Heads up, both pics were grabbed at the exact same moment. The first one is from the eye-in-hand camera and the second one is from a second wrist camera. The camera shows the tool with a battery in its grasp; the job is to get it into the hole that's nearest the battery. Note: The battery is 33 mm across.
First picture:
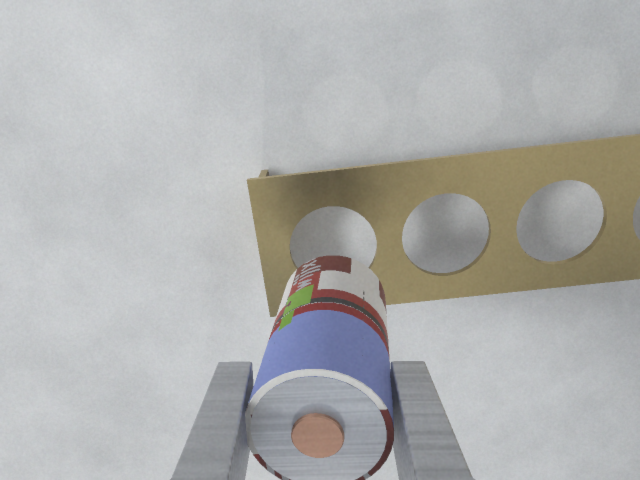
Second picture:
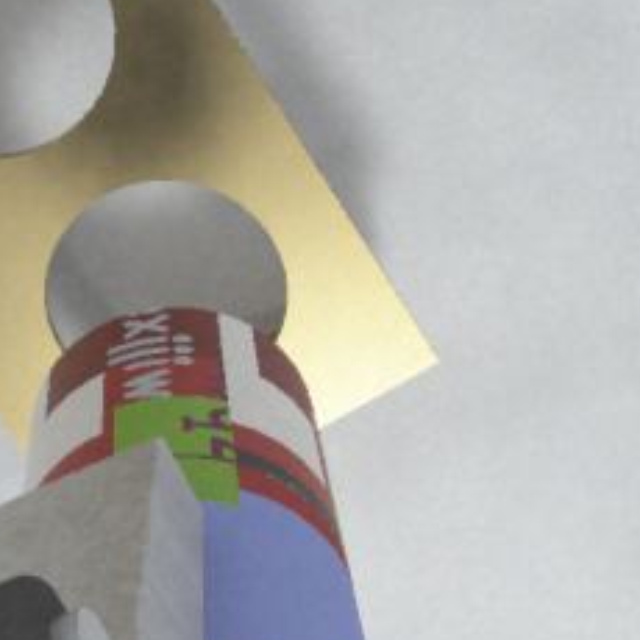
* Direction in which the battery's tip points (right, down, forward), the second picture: [-0.04, -0.43, 0.90]
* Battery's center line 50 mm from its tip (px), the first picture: [321, 401]
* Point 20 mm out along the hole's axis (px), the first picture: [334, 268]
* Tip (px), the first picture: [334, 301]
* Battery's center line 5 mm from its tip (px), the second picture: [174, 455]
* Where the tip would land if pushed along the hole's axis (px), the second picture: [177, 296]
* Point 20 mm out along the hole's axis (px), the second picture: [163, 354]
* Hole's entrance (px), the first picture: [333, 248]
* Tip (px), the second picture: [173, 432]
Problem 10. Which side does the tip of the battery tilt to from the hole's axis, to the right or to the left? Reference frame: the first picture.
Right
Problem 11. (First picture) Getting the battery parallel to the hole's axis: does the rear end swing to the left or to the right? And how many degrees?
Right, 4.8°
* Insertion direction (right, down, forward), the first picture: [0.00, -0.36, 0.93]
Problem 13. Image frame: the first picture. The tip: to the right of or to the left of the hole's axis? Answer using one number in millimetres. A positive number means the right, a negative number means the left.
-1
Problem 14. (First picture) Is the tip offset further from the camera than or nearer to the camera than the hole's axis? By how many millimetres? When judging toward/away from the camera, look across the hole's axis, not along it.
Further, 1 mm
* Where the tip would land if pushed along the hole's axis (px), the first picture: [331, 251]
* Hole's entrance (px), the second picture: [166, 297]
